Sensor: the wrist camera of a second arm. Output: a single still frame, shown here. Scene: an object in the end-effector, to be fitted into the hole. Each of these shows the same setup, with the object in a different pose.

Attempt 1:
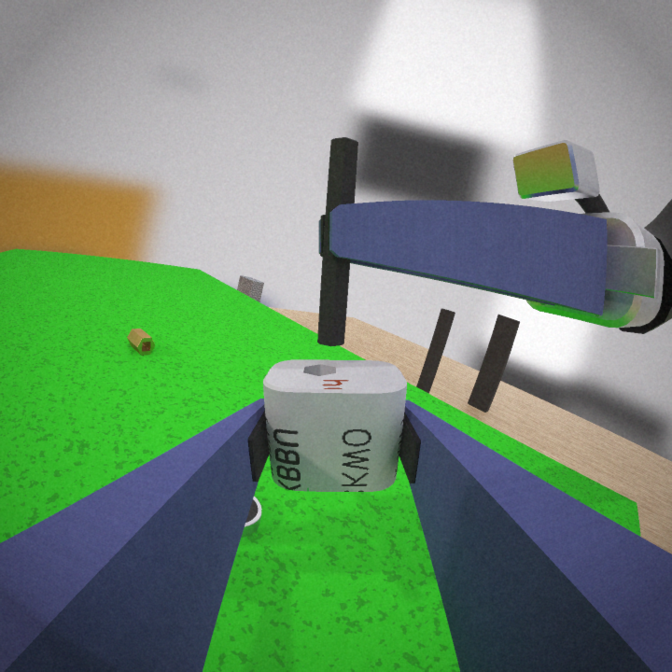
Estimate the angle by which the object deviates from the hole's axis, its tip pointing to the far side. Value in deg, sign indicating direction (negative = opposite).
1.1
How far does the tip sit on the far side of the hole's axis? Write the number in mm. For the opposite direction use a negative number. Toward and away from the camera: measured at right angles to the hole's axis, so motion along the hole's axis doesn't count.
6.1
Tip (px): [330, 343]
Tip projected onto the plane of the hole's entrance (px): [330, 363]

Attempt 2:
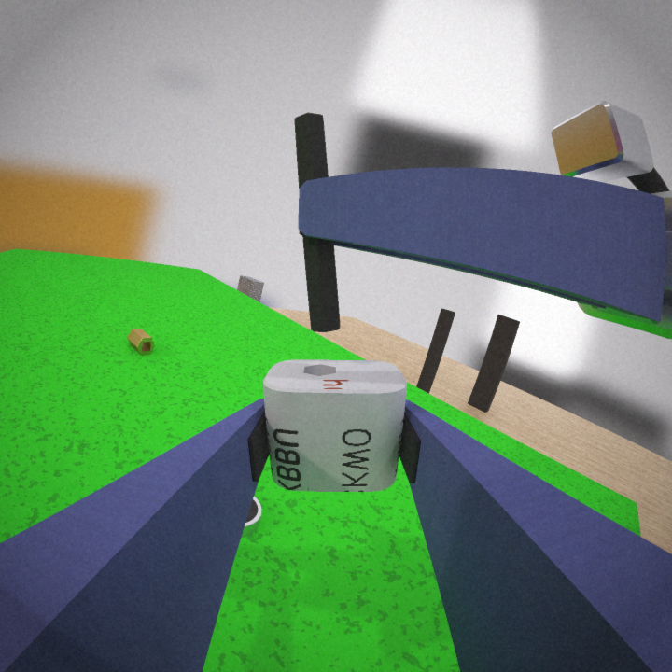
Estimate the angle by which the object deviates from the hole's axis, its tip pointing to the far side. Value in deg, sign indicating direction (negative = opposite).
0.1
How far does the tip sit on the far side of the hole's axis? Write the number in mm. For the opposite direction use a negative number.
-0.1
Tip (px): [326, 329]
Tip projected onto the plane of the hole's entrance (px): [326, 370]

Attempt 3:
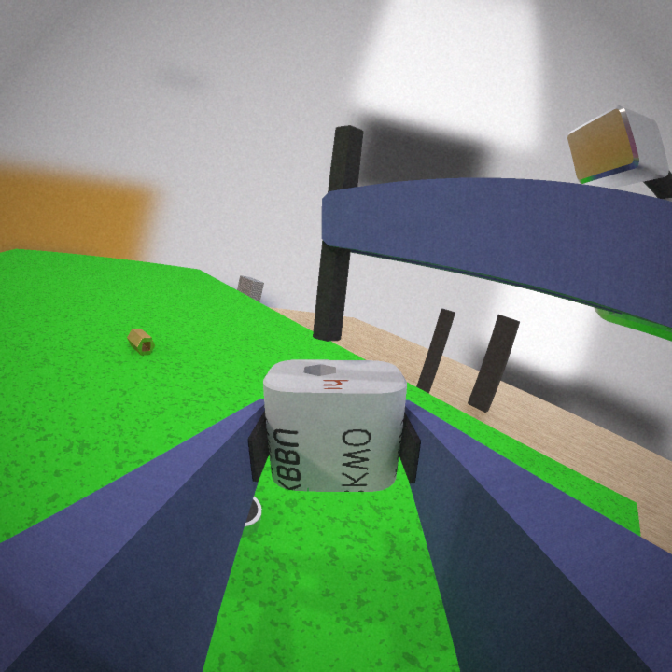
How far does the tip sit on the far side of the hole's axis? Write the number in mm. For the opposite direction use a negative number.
1.8
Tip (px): [326, 338]
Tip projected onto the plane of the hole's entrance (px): [326, 367]

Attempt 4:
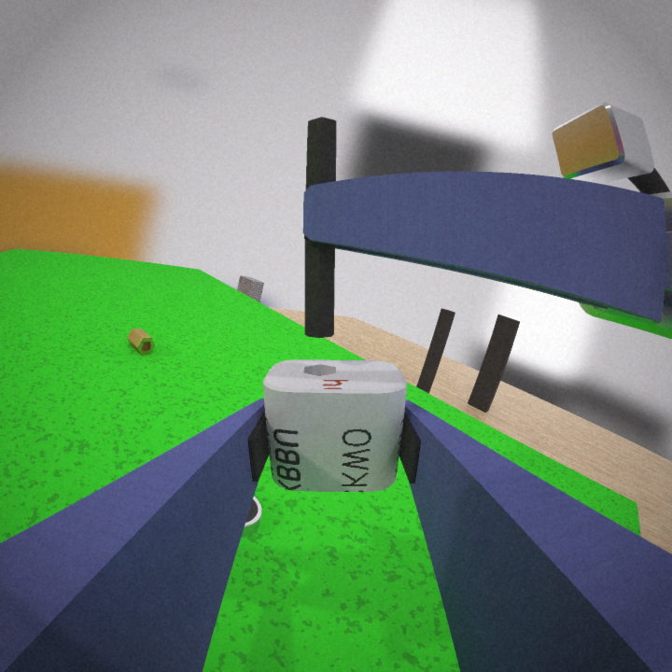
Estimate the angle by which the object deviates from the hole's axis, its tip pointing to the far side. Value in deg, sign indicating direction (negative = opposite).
0.0
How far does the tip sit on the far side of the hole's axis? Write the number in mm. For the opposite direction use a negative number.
0.0
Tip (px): [319, 335]
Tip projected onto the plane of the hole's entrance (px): [319, 369]

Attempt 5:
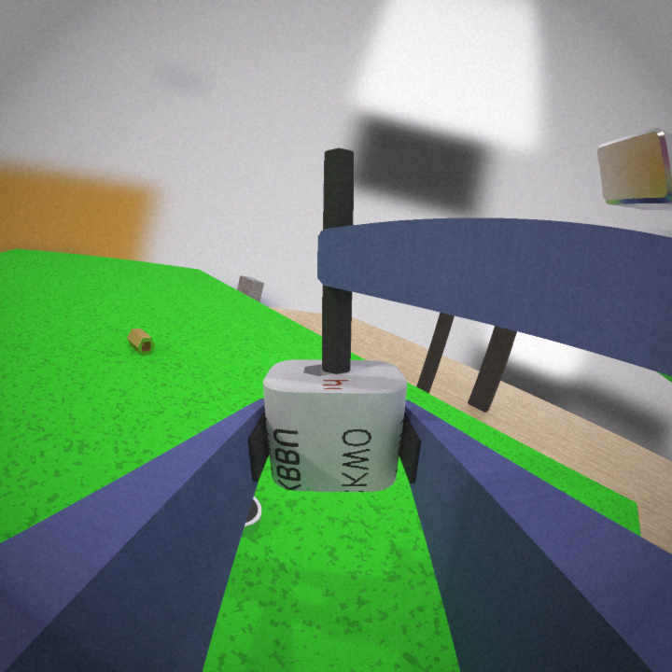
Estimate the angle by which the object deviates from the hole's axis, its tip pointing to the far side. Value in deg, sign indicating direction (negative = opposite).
0.3
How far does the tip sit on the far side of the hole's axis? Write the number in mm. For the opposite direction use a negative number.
-0.2
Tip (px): [336, 369]
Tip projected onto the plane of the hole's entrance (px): [336, 370]

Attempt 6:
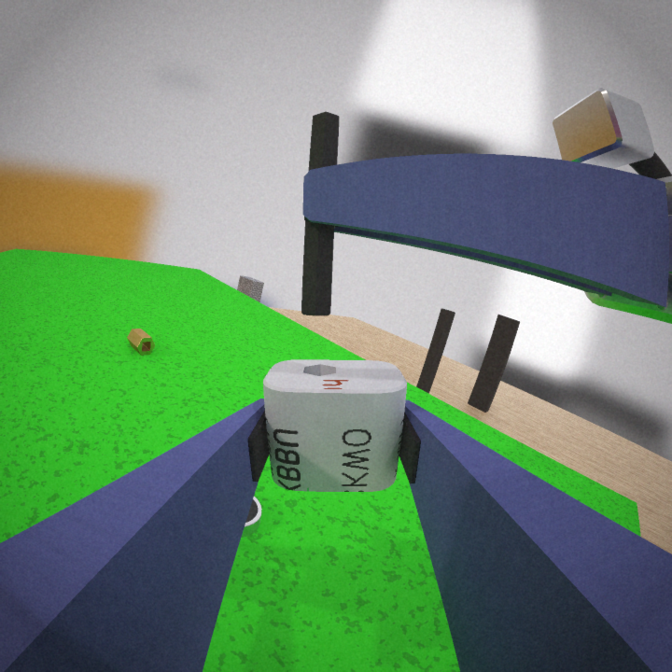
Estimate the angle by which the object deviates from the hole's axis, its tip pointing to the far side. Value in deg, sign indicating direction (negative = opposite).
-5.2
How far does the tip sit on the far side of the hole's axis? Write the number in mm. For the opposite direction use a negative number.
1.0
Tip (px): [316, 315]
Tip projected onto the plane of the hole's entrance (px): [316, 368]

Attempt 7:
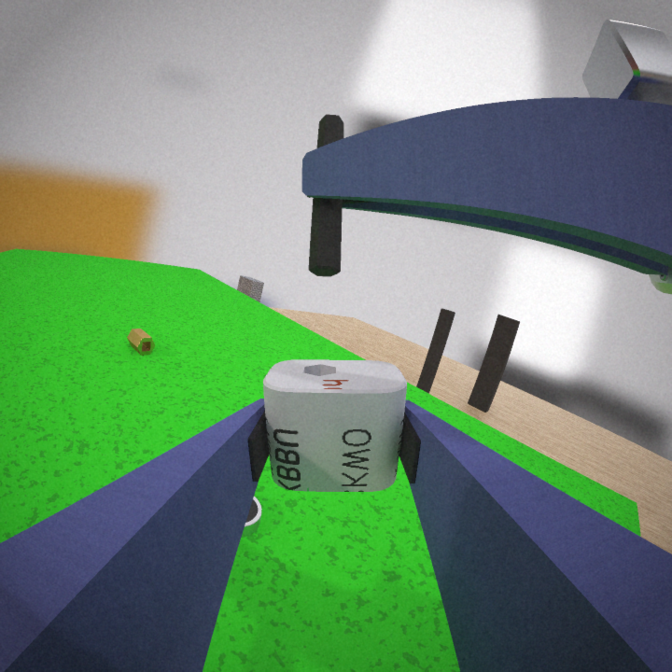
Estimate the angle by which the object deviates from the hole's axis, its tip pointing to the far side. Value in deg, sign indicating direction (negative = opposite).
-19.8
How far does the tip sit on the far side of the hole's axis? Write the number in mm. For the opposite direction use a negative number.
3.5
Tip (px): [324, 272]
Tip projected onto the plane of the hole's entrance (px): [324, 365]

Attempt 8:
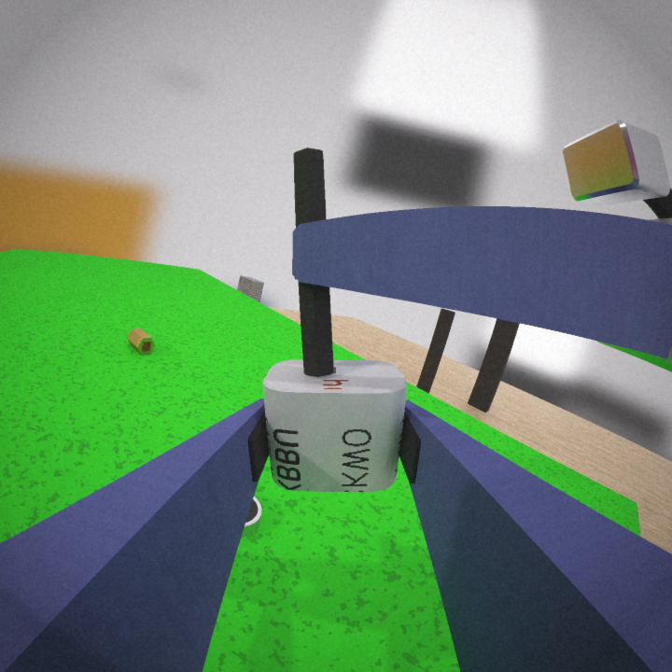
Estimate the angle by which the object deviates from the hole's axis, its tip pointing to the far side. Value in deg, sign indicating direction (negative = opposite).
-4.1
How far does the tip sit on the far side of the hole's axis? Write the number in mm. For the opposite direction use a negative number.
-4.0
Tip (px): [319, 373]
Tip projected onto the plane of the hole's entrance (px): [319, 374]
